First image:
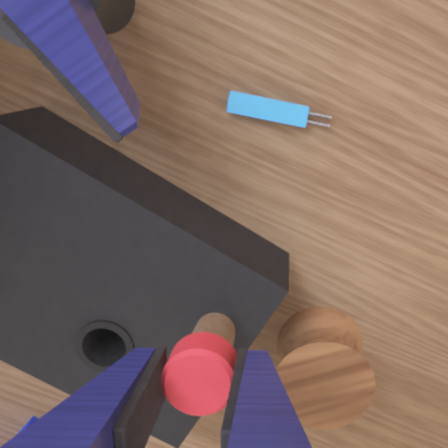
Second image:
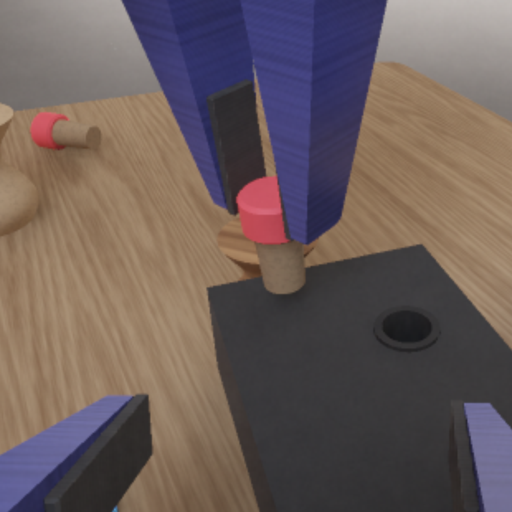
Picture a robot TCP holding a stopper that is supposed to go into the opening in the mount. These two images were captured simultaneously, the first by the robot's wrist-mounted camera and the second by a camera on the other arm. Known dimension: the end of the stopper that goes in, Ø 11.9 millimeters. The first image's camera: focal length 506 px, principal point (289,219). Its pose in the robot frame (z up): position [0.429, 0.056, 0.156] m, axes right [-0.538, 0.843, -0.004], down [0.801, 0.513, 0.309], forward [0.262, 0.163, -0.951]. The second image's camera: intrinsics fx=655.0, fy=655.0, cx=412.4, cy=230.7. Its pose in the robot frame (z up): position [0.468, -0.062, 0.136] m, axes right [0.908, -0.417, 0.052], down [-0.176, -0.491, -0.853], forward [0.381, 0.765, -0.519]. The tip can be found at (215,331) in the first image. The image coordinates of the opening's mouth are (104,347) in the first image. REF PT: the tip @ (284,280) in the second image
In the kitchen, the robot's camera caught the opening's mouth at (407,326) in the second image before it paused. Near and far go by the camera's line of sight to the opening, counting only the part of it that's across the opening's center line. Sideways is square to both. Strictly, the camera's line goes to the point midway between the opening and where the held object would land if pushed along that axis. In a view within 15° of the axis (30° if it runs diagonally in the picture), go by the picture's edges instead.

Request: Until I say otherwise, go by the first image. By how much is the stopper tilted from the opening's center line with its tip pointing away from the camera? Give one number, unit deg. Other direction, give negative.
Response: 4.7
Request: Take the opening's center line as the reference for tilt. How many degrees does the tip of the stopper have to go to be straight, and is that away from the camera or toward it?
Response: 4.7°, toward the camera
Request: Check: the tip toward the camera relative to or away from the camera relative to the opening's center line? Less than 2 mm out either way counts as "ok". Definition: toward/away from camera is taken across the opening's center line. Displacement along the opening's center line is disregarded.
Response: toward
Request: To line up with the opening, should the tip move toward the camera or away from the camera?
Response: away
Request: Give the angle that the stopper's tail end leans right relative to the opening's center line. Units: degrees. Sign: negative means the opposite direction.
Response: -2.1
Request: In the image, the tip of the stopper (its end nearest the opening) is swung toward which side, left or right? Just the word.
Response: right
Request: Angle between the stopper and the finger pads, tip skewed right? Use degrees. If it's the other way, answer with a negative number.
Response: 0.0
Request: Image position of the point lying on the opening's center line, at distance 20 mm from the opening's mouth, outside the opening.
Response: (75,391)
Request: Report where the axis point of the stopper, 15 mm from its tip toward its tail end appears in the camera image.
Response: (206,358)
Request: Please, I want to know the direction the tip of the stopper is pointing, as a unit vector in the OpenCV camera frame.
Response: [0.00, -0.22, 0.97]
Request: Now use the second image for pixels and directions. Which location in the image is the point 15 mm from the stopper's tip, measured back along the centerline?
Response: (278,233)
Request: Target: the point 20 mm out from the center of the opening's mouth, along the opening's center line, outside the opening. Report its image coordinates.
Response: (411,260)
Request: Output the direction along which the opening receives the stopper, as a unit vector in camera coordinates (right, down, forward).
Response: [-0.05, 0.85, 0.52]
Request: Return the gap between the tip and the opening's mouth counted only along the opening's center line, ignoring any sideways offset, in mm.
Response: 4.6
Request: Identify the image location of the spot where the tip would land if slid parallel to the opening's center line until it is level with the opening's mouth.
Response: (285,294)
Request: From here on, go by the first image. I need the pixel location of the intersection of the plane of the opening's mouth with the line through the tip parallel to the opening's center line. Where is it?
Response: (217,322)
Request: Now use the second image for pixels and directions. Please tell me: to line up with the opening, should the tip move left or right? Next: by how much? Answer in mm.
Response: 31.1 mm right
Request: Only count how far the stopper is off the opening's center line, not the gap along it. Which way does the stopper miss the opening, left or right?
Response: left
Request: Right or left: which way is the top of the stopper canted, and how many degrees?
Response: Left, 3.3 degrees
